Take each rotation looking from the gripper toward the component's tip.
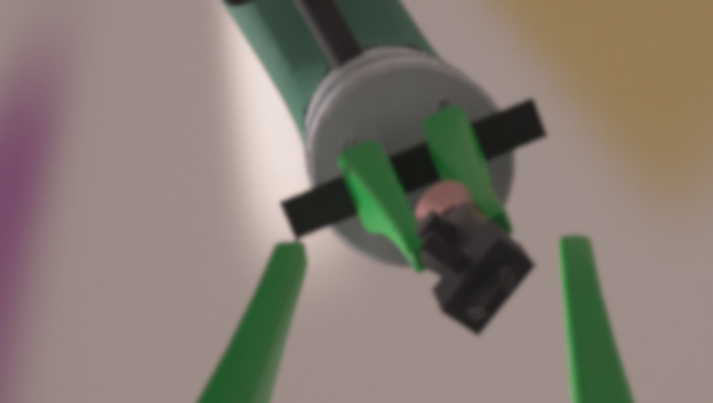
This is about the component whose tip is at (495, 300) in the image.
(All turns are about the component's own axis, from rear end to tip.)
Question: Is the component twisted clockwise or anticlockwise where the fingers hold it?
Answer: Clockwise
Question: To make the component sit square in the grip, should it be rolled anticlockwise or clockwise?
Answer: Anticlockwise
